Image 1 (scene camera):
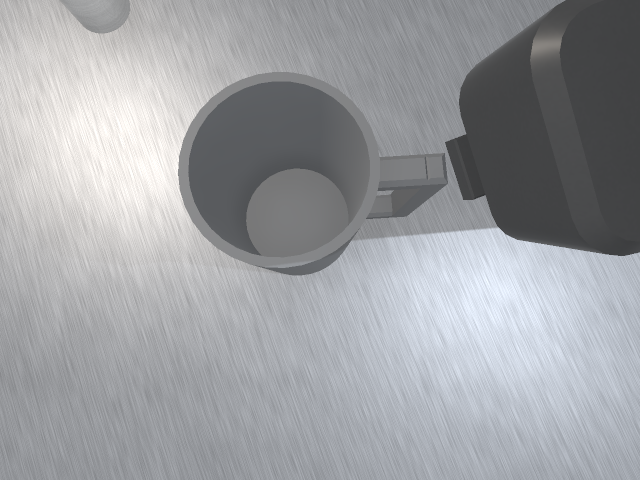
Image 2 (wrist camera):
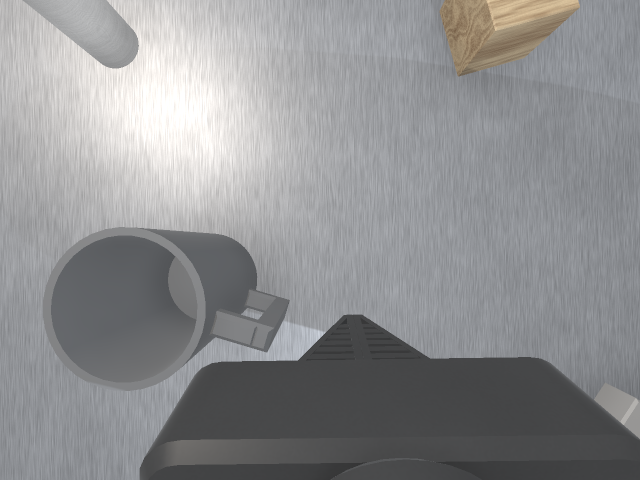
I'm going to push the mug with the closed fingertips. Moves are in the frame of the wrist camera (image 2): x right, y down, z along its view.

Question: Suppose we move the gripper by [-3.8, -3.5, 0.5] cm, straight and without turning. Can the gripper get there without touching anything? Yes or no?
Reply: Yes
